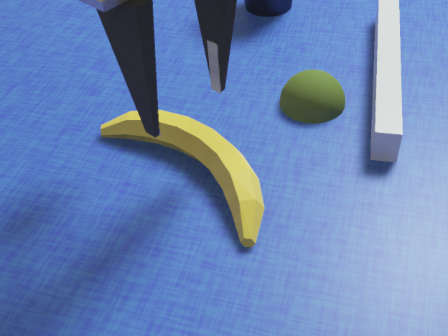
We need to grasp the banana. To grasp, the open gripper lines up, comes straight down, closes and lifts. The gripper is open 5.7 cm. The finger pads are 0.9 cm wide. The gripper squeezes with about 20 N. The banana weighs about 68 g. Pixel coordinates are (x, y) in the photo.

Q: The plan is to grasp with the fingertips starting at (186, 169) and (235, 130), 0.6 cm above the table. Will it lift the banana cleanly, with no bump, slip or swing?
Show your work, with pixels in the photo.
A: Way in: clear.
The fingers overlap it by 1.8 cm from their tips.
Width at the pads: 2.9 cm
Once gripped, the pads press on it about 5° from head-on.
Weight: about 68 g
Center of mass: (197, 153), 1.0 cm horizontally from the middle of where it's gripped
The pads can hold that.
Answer: Yes
